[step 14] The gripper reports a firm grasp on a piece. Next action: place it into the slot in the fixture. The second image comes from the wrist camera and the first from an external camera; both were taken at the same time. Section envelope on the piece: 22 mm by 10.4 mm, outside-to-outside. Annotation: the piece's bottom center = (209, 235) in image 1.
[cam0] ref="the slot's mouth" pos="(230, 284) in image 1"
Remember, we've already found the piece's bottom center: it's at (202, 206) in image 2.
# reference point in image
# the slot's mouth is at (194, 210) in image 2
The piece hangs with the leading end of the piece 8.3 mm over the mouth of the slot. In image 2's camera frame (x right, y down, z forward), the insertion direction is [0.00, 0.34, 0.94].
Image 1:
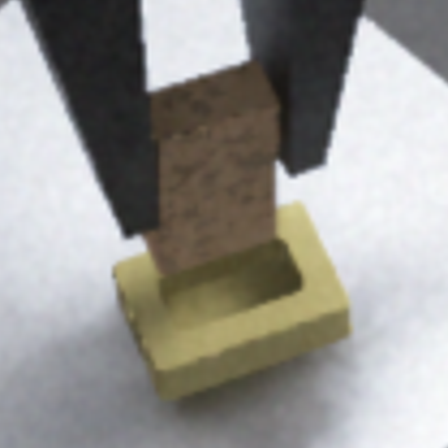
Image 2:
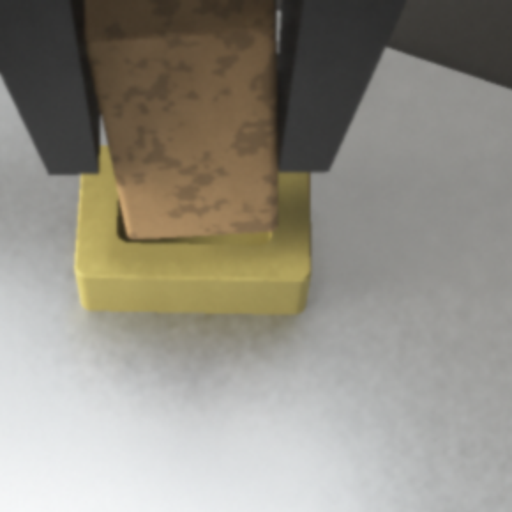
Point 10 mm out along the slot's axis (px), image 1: (226, 252)
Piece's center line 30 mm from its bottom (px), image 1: (207, 129)
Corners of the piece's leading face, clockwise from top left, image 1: (138, 231), (257, 193), (280, 238), (160, 278)
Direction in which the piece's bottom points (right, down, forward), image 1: [-0.12, 0.55, 0.83]
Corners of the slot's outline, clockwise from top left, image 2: (119, 175), (271, 178), (272, 245), (115, 242)
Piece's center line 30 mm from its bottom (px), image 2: (185, 53)
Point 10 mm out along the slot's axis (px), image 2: (194, 167)
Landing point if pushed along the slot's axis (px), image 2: (202, 240)
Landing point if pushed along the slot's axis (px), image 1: (213, 261)
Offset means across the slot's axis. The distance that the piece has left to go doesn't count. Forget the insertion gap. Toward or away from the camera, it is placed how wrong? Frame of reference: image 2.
Too much toward the camera
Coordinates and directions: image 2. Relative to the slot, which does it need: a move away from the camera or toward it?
away
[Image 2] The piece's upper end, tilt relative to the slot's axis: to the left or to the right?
Left
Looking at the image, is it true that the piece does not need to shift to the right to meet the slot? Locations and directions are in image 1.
No
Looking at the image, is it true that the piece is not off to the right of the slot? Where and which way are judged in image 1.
Yes
